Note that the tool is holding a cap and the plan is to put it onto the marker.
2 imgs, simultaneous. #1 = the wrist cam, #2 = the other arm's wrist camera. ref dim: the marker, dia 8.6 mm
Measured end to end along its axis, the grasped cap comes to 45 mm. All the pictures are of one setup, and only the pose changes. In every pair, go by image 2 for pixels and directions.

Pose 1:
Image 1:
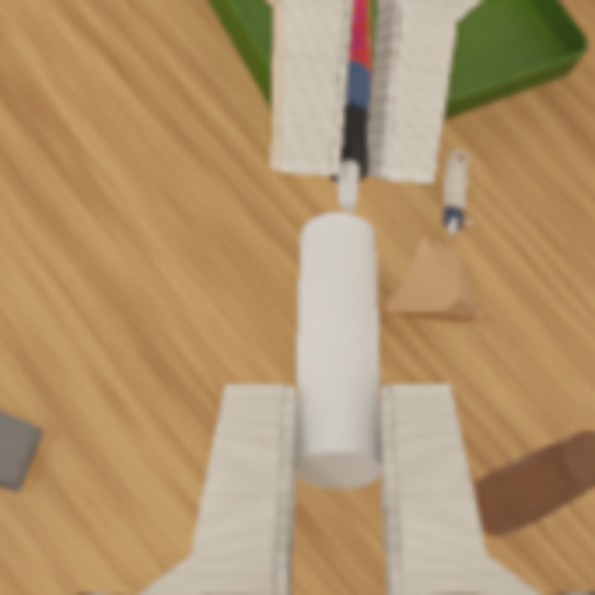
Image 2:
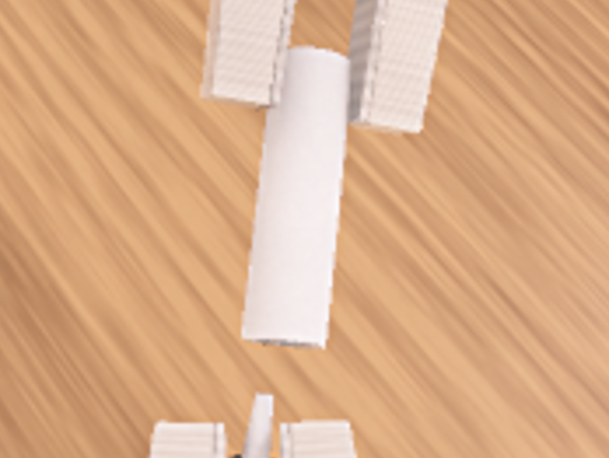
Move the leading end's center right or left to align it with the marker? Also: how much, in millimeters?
2 mm left
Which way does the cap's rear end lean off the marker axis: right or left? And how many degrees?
2 degrees left
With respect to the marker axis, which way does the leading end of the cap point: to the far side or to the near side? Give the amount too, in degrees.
7 degrees to the near side
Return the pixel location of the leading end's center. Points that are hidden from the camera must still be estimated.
[283, 343]
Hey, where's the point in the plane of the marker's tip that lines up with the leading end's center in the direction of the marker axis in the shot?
[276, 395]
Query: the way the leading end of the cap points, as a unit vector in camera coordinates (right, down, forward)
[-0.11, 0.97, -0.21]

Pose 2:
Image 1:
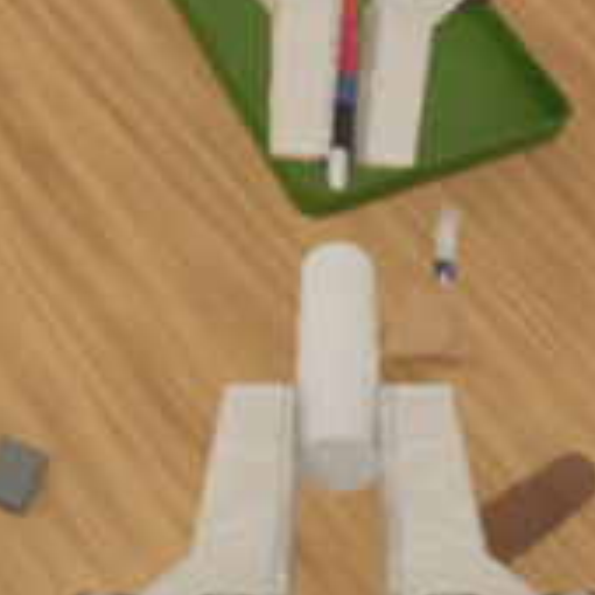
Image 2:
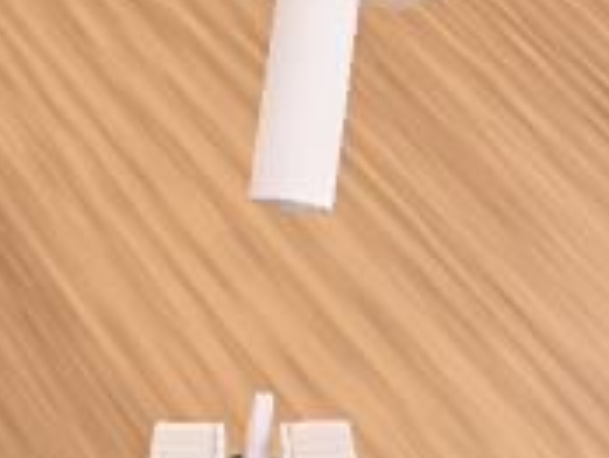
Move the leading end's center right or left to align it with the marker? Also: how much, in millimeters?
0 mm
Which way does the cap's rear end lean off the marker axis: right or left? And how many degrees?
0 degrees
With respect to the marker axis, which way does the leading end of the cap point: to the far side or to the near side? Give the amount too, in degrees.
0 degrees
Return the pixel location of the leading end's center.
[290, 206]
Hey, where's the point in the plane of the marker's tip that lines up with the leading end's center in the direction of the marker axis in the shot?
[264, 394]
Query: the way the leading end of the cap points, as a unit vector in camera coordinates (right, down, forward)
[-0.13, 0.99, -0.10]

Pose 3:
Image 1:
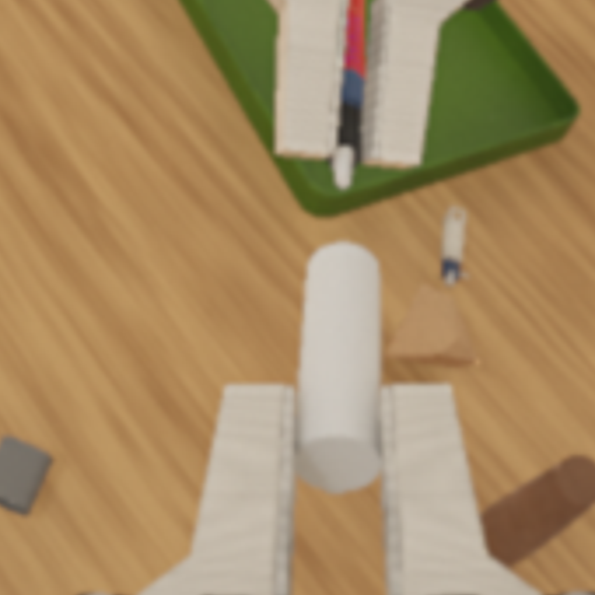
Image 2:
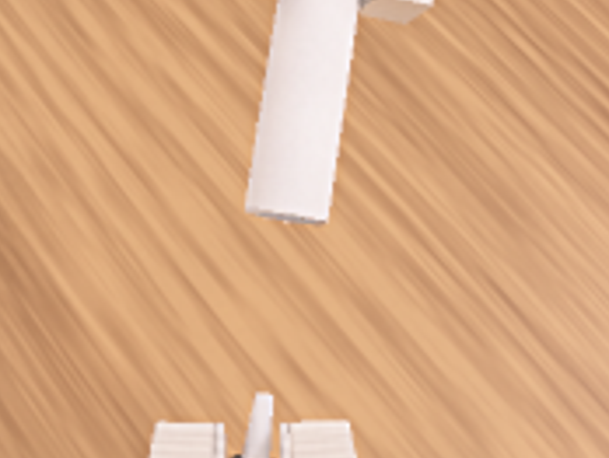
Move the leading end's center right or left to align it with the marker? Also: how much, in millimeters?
0 mm
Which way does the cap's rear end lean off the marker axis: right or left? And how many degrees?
1 degree right
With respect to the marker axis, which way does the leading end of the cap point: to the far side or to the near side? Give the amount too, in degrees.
0 degrees
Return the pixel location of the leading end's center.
[285, 218]
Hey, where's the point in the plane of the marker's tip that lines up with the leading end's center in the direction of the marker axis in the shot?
[261, 393]
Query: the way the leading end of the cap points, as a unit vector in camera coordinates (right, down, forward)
[-0.15, 0.98, -0.10]

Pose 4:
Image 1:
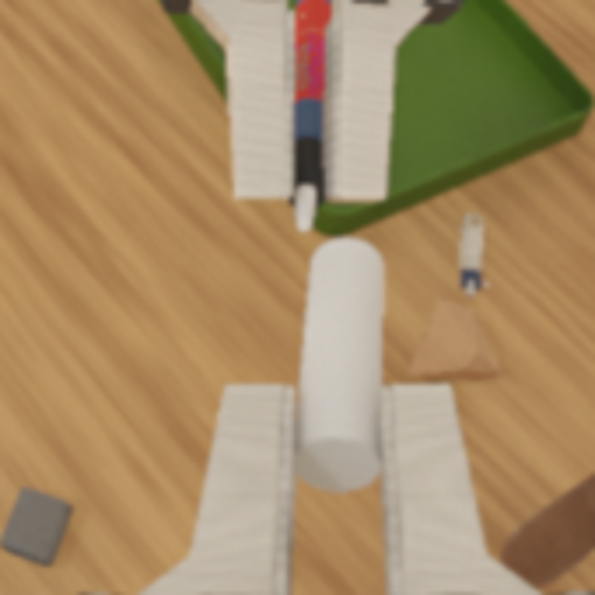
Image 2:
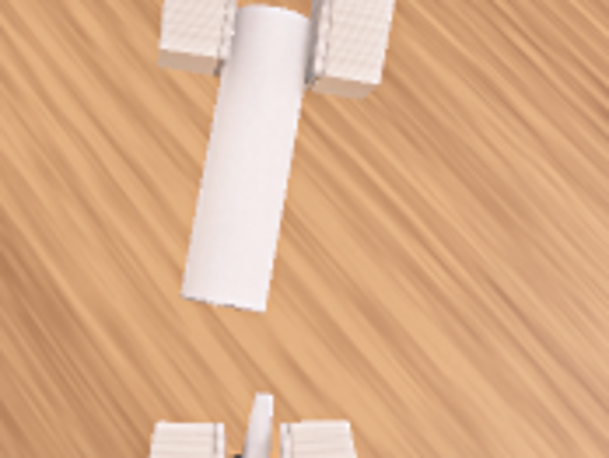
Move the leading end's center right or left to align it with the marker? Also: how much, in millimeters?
8 mm right
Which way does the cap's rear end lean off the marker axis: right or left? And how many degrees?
2 degrees right
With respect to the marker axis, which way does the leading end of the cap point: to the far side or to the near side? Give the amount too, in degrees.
2 degrees to the near side
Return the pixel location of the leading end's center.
[222, 305]
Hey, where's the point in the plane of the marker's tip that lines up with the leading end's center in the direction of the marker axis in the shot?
[211, 387]
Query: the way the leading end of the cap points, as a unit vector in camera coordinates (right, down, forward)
[-0.17, 0.98, -0.14]

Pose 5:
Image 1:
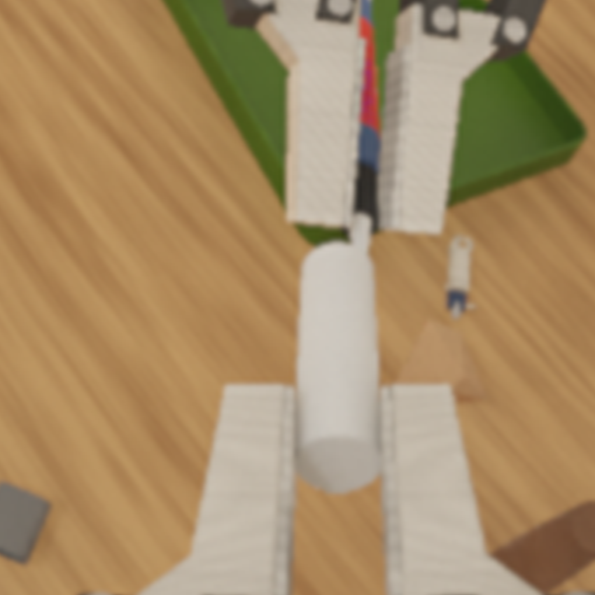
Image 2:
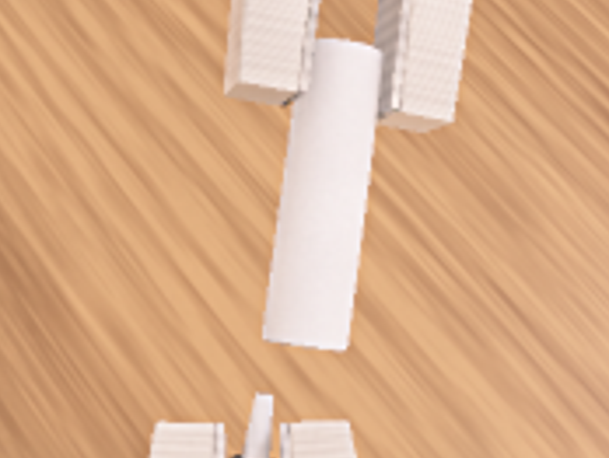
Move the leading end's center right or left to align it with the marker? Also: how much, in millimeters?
5 mm left
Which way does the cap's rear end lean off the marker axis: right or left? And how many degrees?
0 degrees
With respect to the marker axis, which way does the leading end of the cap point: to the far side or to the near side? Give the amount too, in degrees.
0 degrees
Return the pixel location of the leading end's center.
[304, 345]
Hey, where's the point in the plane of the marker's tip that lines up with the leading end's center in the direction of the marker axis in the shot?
[296, 399]
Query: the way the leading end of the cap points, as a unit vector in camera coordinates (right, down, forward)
[-0.13, 0.99, -0.10]
